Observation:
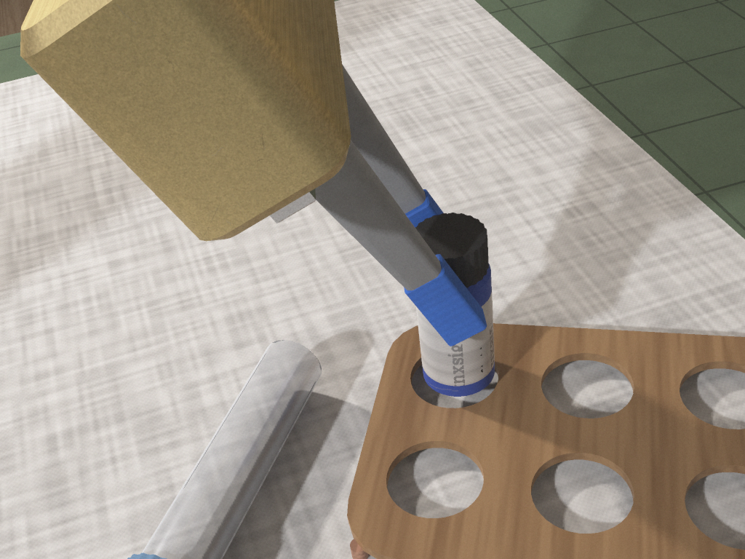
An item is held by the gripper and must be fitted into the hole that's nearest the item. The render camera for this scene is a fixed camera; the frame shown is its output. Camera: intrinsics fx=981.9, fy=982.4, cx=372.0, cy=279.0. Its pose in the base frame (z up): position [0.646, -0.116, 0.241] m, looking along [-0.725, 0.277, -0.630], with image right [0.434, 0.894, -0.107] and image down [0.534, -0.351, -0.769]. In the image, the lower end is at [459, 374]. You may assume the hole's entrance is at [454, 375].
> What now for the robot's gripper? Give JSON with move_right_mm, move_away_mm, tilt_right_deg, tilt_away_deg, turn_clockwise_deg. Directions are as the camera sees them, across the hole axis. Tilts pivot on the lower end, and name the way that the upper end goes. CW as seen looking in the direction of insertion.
{"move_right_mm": -1.6, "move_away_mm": 0.9, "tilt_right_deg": 0, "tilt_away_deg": 0, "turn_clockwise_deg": 0}
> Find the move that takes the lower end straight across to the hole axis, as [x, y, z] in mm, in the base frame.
[-1.5, -1.1, 0.0]
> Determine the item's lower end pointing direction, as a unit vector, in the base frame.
[0.00, 0.00, -1.00]
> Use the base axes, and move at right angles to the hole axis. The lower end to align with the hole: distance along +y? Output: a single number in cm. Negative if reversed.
-0.11
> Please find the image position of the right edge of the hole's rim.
[498, 372]
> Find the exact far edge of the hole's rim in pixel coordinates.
[452, 345]
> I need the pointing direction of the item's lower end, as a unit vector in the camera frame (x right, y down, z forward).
[0.11, 0.77, 0.63]
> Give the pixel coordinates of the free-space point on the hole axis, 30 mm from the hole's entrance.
[449, 307]
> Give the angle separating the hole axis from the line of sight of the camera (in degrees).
45°
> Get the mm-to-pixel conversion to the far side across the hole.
2.1
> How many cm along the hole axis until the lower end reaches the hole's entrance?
0.12 cm
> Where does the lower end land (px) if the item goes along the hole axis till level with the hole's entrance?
[459, 377]
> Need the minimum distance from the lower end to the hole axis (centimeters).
0.19 cm
